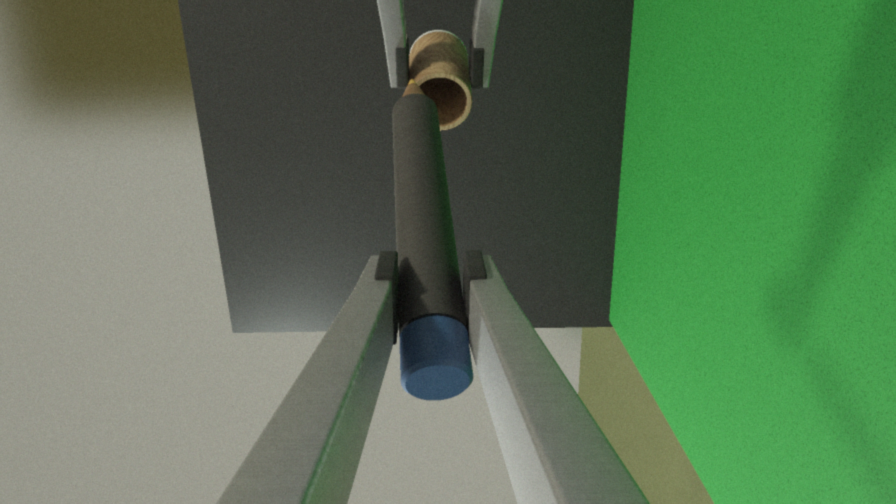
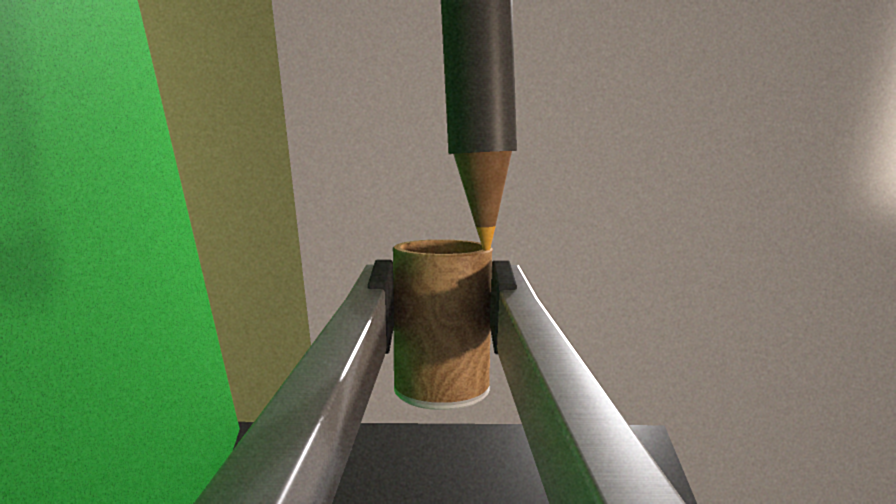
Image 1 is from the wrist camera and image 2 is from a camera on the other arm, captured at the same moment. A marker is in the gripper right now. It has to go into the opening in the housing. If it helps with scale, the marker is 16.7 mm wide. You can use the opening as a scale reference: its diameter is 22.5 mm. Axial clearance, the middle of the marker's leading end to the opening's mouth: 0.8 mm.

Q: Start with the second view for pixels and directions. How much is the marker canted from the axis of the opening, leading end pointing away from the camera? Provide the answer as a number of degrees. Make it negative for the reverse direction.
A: -0.7

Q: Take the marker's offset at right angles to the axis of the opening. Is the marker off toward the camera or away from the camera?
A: toward the camera

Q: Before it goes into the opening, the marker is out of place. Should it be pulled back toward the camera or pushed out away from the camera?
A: Pushed out

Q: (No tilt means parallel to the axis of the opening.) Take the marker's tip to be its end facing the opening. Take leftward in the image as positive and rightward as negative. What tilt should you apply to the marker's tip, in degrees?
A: 3.4°

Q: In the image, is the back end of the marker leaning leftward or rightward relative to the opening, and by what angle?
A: Leftward, 3.4°

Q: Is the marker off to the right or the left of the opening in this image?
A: The right

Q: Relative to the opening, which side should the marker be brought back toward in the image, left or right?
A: Left

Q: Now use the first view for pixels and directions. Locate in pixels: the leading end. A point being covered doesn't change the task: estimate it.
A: (412, 81)

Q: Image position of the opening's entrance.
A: (439, 102)

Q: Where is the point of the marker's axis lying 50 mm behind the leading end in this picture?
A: (418, 155)

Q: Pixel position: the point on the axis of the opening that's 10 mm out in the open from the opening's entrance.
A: (440, 115)

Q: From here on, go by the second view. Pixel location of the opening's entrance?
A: (442, 246)

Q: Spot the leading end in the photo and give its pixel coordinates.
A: (486, 250)

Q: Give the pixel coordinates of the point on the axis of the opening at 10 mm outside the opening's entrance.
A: (442, 209)

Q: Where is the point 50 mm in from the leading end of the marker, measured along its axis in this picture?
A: (477, 40)

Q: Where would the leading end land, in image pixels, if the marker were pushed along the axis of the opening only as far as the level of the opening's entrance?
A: (486, 253)

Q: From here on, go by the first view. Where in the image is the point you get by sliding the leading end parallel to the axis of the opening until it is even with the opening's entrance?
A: (412, 80)

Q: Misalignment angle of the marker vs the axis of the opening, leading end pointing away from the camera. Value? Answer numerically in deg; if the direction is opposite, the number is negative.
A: -0.8
